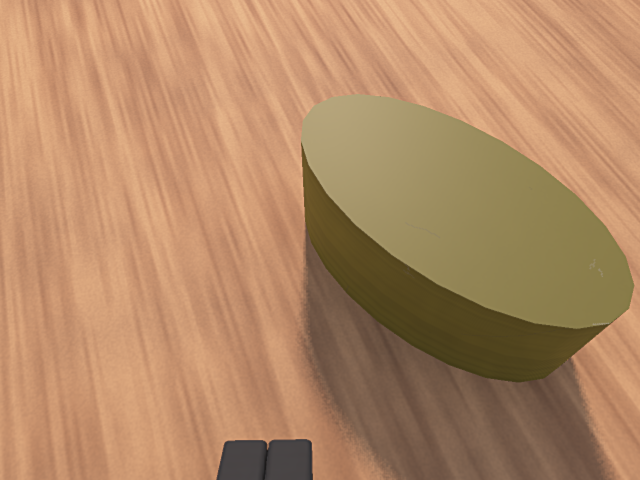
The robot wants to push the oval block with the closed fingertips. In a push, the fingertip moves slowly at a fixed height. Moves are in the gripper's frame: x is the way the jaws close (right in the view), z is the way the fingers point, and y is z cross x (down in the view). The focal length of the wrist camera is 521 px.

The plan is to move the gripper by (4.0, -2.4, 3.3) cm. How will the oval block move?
It slides, and turns counterclockwise by about 25° (seen from above).
